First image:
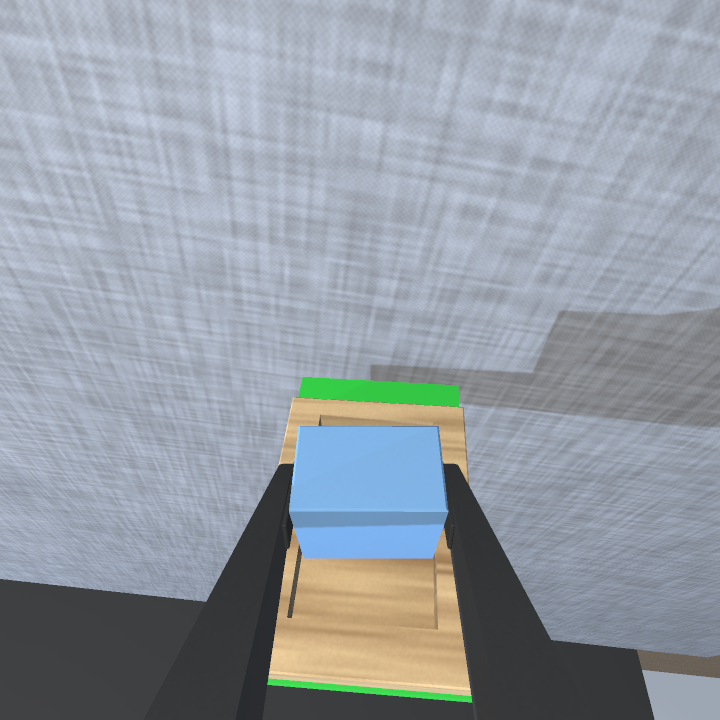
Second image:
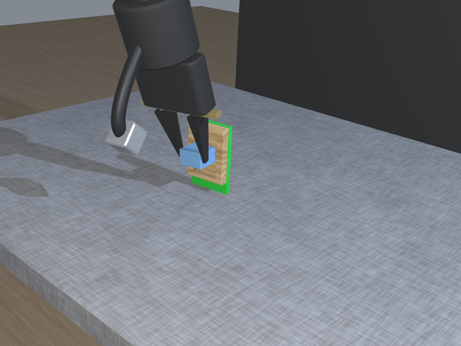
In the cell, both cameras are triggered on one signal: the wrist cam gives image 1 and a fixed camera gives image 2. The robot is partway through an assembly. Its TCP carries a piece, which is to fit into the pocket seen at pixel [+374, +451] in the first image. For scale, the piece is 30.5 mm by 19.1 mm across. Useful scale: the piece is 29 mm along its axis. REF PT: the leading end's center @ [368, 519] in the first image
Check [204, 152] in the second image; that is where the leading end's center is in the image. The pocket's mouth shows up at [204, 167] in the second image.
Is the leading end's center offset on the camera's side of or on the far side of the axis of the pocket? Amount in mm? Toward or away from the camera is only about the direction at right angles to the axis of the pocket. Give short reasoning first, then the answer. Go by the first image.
The first image: leading end at [368, 519], pocket at [374, 451]
The second image: leading end at [204, 152], pocket at [204, 167]
Let g be the gap along the axis, d the offset away from the first image's camera, and s the offset to the right in the first image
s ≈ -1.4 mm
In the first image it looks -16.9 mm out along the axis: 0.48 g + 0.88 d + 0.01 s = -16.9
In the second image it looks -15.5 mm across the axis (down is positive): 0.84 d - 0.54 s = -15.5
Solving: g = 0.3 mm, d = -19.4 mm
Answer: camera's side, 19.4 mm
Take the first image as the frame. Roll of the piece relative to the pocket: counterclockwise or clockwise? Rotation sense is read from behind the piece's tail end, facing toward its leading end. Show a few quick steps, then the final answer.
Across its leading end, its midline runs from [309, 519] to [427, 519]
Matched to the pocket, that would run from [309, 515] to [427, 523]
So it's rolled about 4° counterclockwise
Answer: counterclockwise
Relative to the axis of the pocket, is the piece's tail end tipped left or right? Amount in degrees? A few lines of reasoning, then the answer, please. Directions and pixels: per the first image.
Leading end at [368, 519]
20 mm back along its center line: [368, 484]
If it were straight, that would be at [368, 484]
The difference has a component of 0.3 px right
At about 4.58 px/mm, that's 0.3 / 4.58 = 0.1 mm
Its tail end leans asin(0.1 / 20) = 0° that way
Answer: 0°
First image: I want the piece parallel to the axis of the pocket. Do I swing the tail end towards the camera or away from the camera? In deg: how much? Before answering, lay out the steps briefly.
If it were straight, the piece would be seen about 21° from end-on
It's seen about 21° from end-on
Its tail end leans 21 - 21 = 0°
Answer: 0°
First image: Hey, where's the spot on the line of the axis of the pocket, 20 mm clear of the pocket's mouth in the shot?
[374, 410]
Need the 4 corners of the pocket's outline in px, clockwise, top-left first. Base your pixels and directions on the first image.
[320, 414], [433, 421], [435, 492], [308, 483]
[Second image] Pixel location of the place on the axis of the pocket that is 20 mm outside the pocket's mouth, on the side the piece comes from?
[194, 172]
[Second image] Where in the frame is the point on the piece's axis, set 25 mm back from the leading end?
[192, 158]
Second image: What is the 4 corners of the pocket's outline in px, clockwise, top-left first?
[193, 155], [215, 162], [215, 179], [193, 171]
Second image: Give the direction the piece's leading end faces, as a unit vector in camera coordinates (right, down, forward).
[0.57, -0.31, 0.76]
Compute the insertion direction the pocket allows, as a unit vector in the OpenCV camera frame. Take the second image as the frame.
[0.56, -0.31, 0.77]
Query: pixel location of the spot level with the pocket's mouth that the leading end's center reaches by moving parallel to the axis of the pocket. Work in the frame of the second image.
[205, 152]
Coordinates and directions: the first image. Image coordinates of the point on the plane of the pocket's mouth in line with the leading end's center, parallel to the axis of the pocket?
[368, 520]
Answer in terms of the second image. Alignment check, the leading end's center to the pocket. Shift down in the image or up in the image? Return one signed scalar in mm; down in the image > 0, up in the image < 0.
15.7
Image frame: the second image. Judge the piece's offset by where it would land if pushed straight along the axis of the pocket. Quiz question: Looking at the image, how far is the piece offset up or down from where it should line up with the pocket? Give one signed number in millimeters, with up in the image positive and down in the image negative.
+15.7 mm
